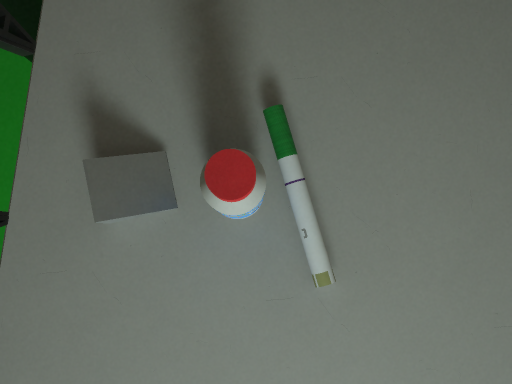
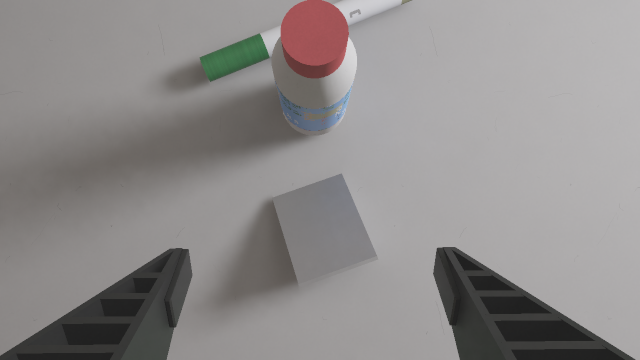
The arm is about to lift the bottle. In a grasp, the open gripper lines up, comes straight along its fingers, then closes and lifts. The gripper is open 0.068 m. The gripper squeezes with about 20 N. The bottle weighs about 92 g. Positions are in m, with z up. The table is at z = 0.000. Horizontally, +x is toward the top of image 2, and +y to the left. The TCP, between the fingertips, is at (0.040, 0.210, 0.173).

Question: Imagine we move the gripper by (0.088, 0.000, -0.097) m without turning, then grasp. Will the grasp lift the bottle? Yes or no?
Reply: Yes

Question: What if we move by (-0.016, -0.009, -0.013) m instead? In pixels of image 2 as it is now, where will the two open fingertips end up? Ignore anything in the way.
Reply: (228, 311) and (454, 310)
